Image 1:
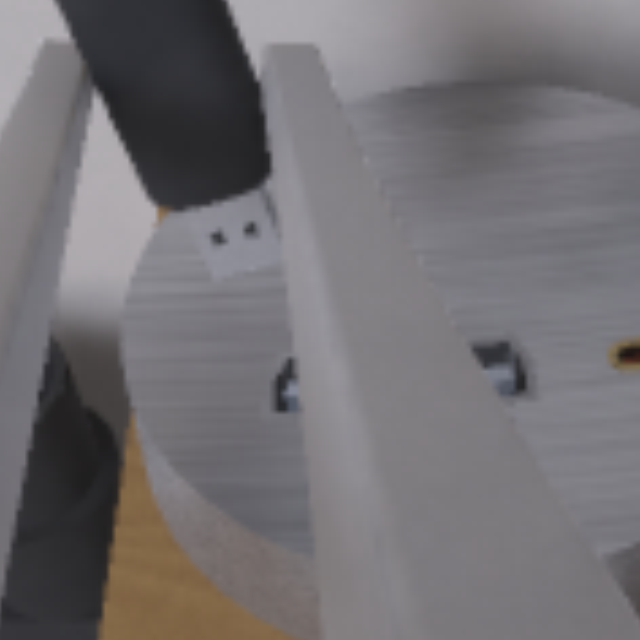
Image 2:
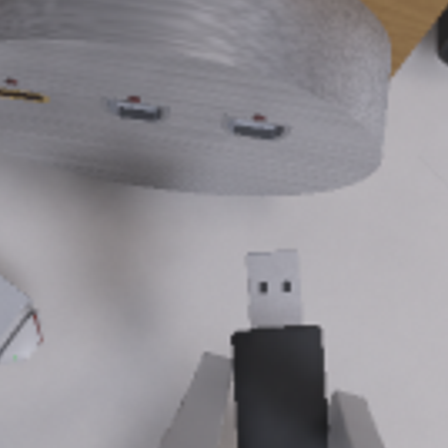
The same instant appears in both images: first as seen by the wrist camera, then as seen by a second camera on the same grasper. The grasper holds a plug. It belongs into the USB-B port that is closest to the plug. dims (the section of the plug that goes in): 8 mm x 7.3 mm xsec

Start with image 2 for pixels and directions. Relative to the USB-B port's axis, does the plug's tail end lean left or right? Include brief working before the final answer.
Leading end at (271, 254)
20 mm back along its center line: (279, 379)
If it were straight, that would be at (253, 378)
The difference has a component of 25.7 px right
At about 6.38 px/mm, that's 25.7 / 6.38 = 4.0 mm
Its tail end leans asin(4.0 / 20) = 12° that way, so its leading end points left
Final answer: Right
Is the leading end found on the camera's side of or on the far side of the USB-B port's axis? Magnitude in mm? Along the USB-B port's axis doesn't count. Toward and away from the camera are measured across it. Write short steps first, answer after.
Image 2: leading end at (271, 254), USB-B port at (254, 129)
Image 1: leading end at (249, 248), USB-B port at (314, 383)
Let g be the gap along the axis, d the offset away from image 2's camera, and s the offset to the right in image 2
s ≈ 5.3 mm
In image 2 it looks 19.4 mm out along the axis: 0.95 g + 0.3 d - 0.01 s = 19.4
In image 1 it looks 15.1 mm out along the axis: 0.66 g + 0.75 d - 0.01 s = 15.1
Solving: g = 19.5 mm, d = 3.0 mm
Final answer: Far side, 3.0 mm
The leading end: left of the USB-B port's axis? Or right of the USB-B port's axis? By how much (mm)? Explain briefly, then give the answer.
Leading end at (271, 254), USB-B port at (254, 129)
Gap along the axis ≈ 19.3 mm
Pushed straight in, it lands at (286, 140)
Its miss has a component of 32.8 px right
Scale that way ≈ 6.17 px/mm
Offset = 32.8 / 6.17 = 5.3 mm
Final answer: Right, 5.3 mm
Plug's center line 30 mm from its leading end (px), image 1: (154, 27)
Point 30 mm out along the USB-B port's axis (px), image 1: (294, 187)
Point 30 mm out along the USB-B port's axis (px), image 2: (228, 314)
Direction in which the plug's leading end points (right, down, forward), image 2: [-0.06, -0.98, 0.17]
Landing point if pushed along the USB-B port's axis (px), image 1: (265, 368)
